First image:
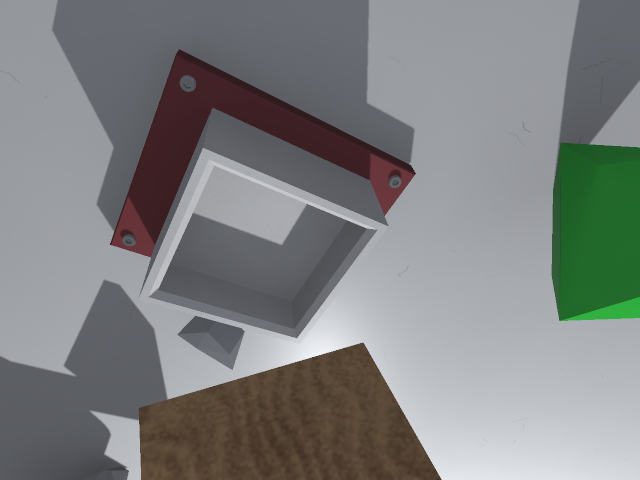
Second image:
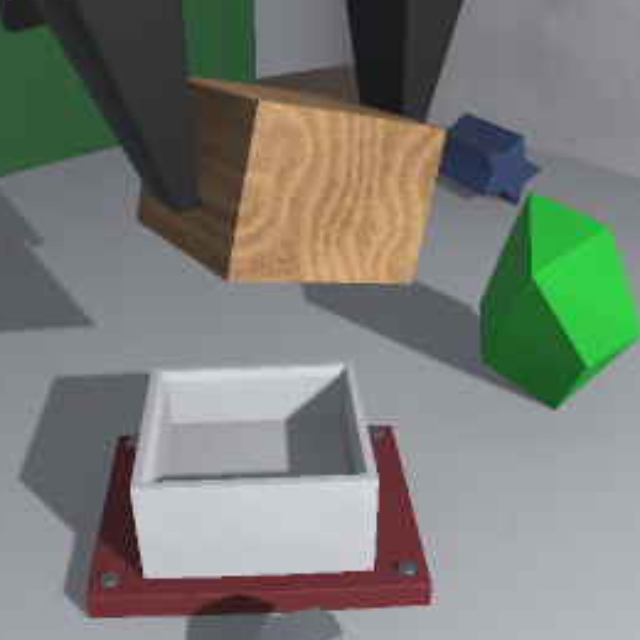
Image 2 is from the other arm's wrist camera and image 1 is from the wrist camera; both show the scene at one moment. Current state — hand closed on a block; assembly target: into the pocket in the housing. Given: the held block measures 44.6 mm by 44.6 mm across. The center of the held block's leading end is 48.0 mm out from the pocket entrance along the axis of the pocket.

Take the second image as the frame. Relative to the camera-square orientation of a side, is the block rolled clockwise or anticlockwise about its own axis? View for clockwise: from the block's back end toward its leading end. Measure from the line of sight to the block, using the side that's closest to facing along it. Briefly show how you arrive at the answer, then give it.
Across its leading end, its midline runs from [176, 248] to [351, 253]
Square to the camera, that would run from [168, 232] to [369, 269]
So it's rolled about 33° anticlockwise
Final answer: anticlockwise
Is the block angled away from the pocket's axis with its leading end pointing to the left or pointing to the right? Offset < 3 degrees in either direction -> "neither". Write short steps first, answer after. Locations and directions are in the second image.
Leading end at [269, 250]
30 mm back along its center line: [294, 114]
If it were straight, that would be at [265, 115]
The difference has a component of 29.6 px to the right
At about 4.84 px/mm, that's 29.6 / 4.84 = 6.1 mm
Its back end leans asin(6.1 / 30) = 12° that way, so its leading end points to the left
Final answer: left
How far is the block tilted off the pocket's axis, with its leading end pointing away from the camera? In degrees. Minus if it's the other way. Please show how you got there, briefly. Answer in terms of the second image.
If it were straight, the block would be seen about 69° from end-on
It's seen about 77° from end-on
Its back end leans 77 - 69 = 8° further from the camera, so its leading end points nearer to the camera
Final answer: -8
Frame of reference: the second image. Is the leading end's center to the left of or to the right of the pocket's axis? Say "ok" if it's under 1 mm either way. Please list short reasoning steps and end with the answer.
Leading end at [269, 250], pocket at [253, 418]
Gap along the axis ≈ 48.0 mm
Pushed straight in, it lands at [274, 435]
Its miss has a component of 21.0 px to the right
Scale that way ≈ 4.05 px/mm
Offset = 21.0 / 4.05 = 5.2 mm
Final answer: right
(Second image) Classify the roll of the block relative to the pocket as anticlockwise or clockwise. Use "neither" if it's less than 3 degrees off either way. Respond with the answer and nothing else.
anticlockwise
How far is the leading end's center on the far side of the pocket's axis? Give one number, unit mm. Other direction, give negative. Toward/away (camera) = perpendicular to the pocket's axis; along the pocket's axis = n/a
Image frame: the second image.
-8.3
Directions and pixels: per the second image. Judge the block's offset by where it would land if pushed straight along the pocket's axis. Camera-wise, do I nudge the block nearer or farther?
farther
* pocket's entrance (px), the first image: [260, 264]
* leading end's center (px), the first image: [266, 433]
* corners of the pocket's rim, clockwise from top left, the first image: [213, 169], [368, 232], [294, 333], [156, 294]
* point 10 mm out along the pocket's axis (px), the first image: [260, 286]
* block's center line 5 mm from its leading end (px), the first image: [272, 454]
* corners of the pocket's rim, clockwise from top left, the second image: [166, 375], [338, 369], [357, 469], [150, 477]
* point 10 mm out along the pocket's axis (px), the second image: [251, 383]
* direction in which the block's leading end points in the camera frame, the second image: [-0.19, 0.90, 0.40]
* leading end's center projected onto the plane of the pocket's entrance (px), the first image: [264, 287]
